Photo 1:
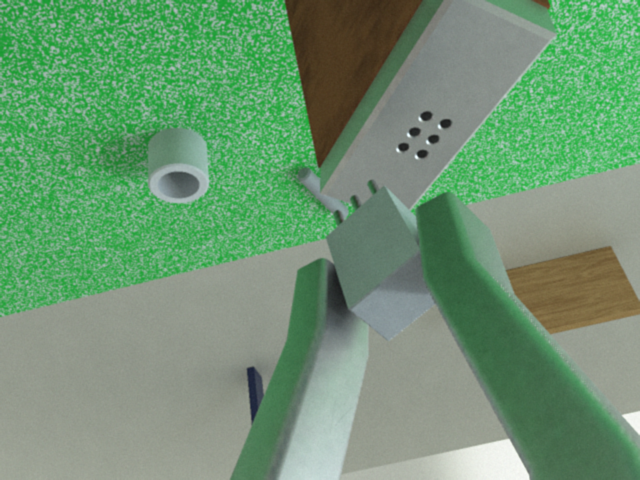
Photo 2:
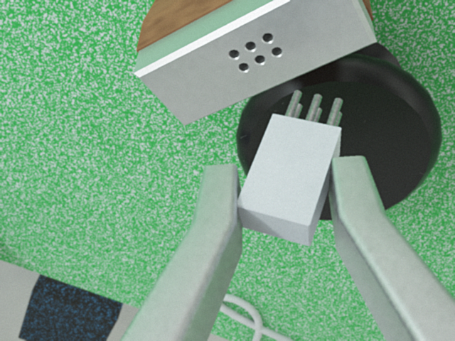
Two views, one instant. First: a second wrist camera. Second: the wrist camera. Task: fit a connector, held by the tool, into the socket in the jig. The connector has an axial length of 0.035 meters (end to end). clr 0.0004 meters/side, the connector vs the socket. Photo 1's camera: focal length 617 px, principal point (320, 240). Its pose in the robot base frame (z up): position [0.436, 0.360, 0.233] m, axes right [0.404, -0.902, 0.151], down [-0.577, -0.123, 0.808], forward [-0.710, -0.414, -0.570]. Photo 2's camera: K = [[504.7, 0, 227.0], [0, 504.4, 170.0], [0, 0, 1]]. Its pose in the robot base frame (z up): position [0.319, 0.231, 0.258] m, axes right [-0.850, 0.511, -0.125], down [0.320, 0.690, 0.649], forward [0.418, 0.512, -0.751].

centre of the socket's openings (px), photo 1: (424, 136)
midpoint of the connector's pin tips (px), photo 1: (361, 206)
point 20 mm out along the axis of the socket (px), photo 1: (432, 199)
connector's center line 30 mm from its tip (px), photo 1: (396, 281)
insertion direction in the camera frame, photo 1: [0.02, -0.77, 0.64]
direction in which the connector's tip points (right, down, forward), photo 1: [-0.15, -0.50, 0.85]
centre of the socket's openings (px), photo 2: (255, 53)
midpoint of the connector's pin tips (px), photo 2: (318, 103)
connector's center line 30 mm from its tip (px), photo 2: (281, 205)
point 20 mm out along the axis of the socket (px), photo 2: (256, 105)
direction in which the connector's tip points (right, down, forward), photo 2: [0.35, -0.82, 0.45]
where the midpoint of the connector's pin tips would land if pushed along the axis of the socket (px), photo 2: (312, 62)
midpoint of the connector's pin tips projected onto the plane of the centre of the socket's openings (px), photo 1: (360, 156)

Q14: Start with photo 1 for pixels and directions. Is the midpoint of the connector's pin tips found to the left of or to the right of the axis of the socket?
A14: left

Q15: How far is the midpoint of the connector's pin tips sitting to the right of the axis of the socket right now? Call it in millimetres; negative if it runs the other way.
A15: -15.1

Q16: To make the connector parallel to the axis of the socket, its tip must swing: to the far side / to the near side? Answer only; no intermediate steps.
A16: near side

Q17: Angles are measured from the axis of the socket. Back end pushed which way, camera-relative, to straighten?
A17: Away from the camera.

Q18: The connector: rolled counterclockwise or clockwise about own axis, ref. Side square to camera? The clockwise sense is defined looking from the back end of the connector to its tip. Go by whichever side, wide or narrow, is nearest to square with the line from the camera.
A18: counterclockwise

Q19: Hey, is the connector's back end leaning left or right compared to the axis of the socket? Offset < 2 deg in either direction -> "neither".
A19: right

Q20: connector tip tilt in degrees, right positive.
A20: -13

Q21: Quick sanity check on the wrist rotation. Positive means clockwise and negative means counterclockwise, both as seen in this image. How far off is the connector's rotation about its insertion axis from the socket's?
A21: 25°

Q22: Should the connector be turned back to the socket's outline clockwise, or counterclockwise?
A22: counterclockwise

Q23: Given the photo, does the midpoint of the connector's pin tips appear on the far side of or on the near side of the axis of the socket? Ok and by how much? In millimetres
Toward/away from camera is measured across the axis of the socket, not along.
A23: far side, 4.4 mm

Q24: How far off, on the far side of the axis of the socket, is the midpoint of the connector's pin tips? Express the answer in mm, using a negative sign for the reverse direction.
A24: 4.4
